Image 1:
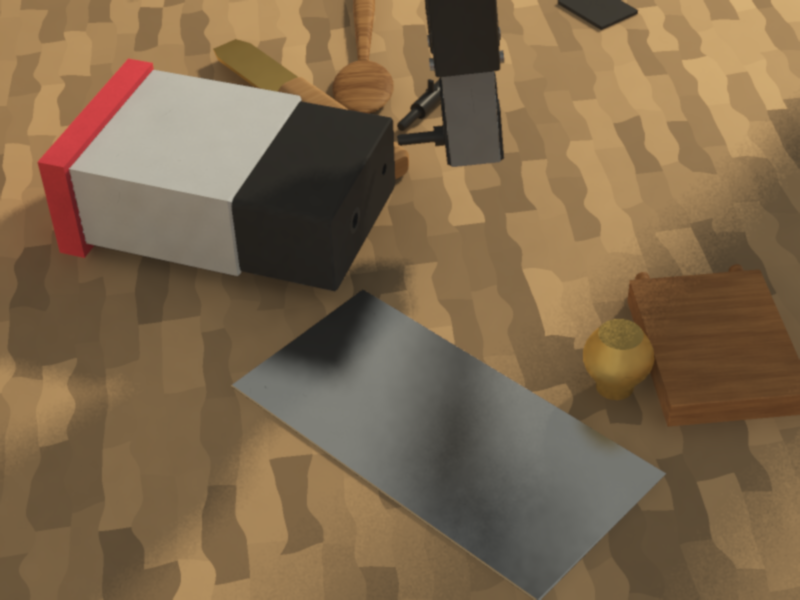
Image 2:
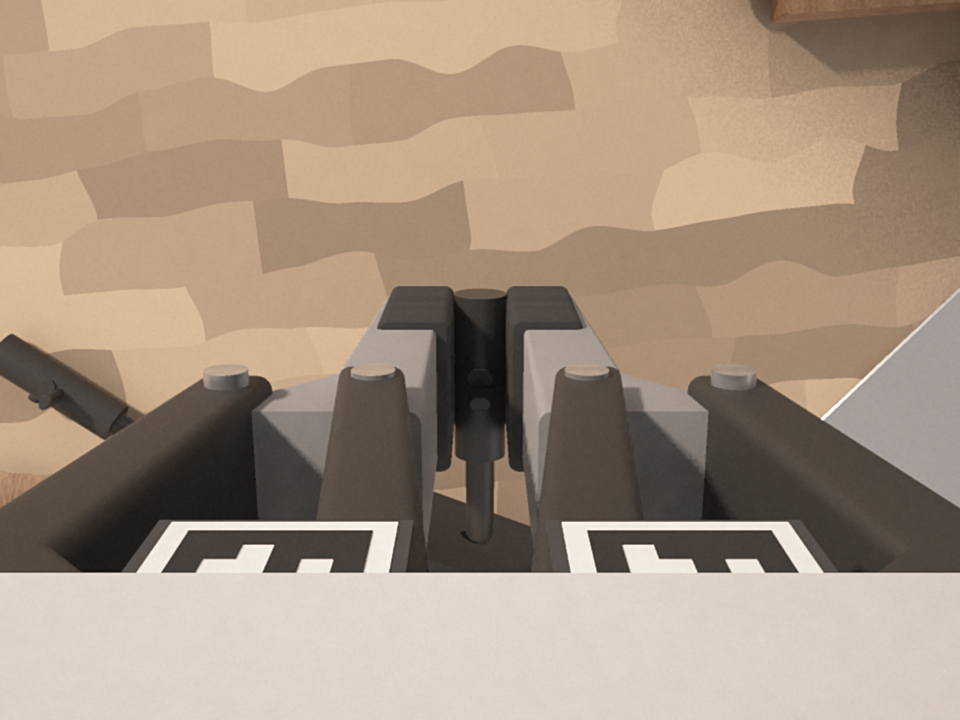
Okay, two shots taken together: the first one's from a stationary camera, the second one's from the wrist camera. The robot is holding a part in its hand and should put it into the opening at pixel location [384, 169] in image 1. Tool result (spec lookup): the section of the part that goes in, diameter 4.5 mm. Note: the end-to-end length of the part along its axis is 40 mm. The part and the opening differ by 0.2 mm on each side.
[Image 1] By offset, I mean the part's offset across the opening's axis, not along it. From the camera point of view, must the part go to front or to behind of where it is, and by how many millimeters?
To behind, 8 mm
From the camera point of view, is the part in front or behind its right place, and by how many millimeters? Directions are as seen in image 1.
In front, 8 mm
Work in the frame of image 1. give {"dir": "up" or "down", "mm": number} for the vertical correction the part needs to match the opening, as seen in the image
{"dir": "down", "mm": 12}
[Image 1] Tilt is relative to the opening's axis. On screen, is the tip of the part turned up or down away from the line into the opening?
down
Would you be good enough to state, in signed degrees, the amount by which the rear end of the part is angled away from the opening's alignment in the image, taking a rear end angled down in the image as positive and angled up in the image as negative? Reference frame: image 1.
-17°
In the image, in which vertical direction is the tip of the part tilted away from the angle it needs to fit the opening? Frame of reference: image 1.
Down
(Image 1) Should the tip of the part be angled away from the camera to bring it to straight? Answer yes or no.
yes
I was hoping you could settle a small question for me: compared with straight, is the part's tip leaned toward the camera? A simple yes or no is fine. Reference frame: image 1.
Yes
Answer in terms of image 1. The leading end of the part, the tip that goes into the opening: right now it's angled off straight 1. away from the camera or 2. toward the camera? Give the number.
2
